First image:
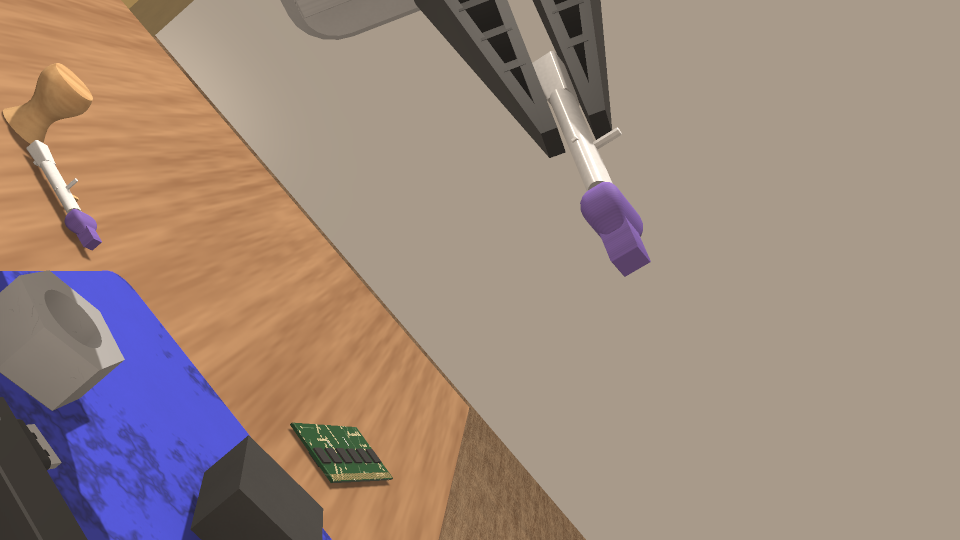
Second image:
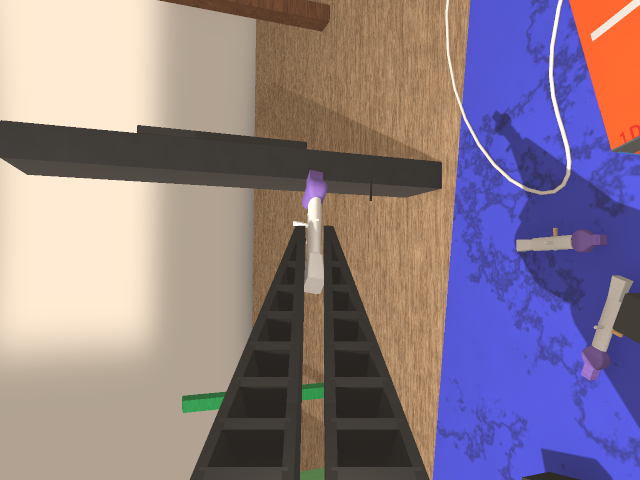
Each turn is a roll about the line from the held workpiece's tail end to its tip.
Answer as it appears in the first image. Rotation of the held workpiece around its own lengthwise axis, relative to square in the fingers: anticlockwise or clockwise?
Anticlockwise
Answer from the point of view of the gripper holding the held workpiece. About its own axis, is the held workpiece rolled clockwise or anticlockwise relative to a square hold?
Clockwise
